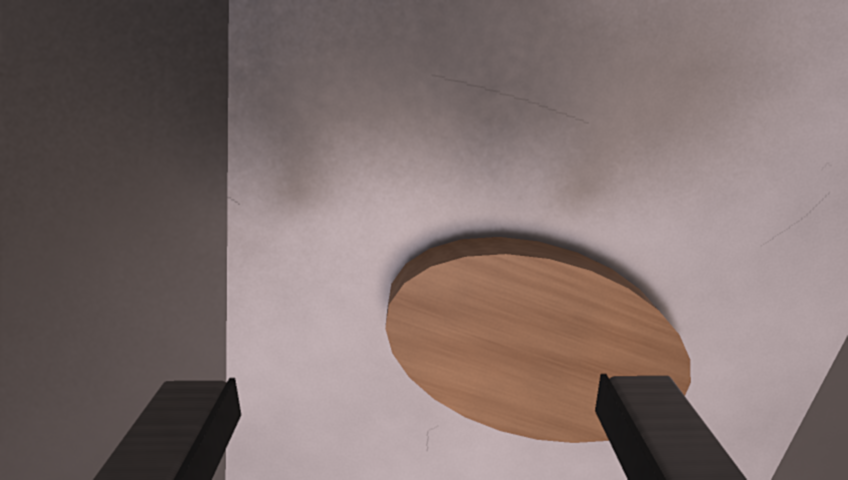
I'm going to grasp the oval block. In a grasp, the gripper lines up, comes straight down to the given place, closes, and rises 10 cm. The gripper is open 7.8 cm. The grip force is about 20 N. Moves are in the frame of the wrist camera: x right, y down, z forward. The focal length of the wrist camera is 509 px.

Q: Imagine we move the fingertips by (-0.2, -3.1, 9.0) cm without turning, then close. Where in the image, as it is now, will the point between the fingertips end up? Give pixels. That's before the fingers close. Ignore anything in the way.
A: (415, 245)

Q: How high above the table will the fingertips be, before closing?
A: -0.9 cm

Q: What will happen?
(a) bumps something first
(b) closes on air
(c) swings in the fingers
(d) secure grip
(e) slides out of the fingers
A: a

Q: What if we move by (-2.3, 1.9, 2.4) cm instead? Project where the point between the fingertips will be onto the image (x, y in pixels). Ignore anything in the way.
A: (333, 440)

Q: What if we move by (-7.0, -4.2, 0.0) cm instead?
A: (95, 200)

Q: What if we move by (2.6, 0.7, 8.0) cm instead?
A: (491, 347)

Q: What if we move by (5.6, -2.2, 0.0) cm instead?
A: (675, 291)

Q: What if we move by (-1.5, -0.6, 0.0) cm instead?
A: (350, 365)

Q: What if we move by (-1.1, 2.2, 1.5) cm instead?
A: (375, 464)

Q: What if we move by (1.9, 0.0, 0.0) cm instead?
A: (506, 394)
